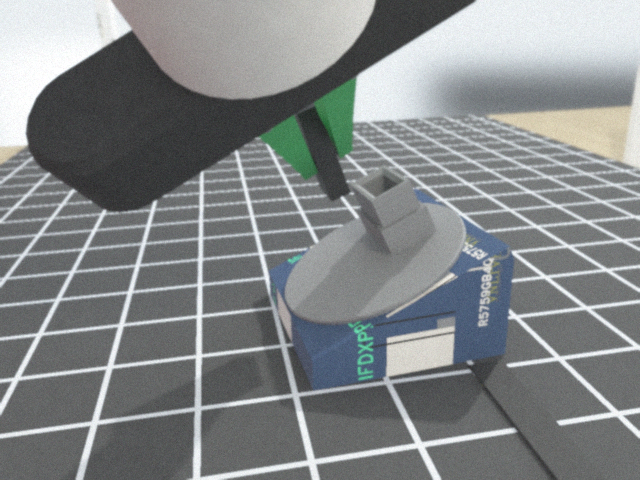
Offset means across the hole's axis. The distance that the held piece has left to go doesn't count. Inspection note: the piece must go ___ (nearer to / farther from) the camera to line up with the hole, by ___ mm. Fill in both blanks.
Nearer to, 7.5 mm

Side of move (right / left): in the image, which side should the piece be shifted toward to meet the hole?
Right

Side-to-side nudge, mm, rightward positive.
19.1 mm

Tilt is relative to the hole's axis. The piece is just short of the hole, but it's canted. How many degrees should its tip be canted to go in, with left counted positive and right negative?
-4°
